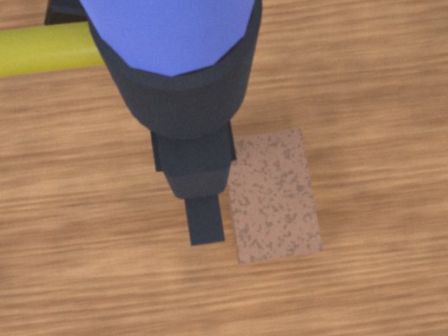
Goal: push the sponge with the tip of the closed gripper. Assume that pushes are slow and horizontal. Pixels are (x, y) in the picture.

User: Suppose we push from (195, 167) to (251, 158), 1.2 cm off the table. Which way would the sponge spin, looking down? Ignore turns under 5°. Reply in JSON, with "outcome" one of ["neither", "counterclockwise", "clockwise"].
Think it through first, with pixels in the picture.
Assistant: In the picture, it goes mostly right.
The center of mass is at (268, 198).
The push's line passes above the center of mass.
Pushing right, above the center of mass, turns it clockwise.
Answer: {"outcome": "clockwise"}
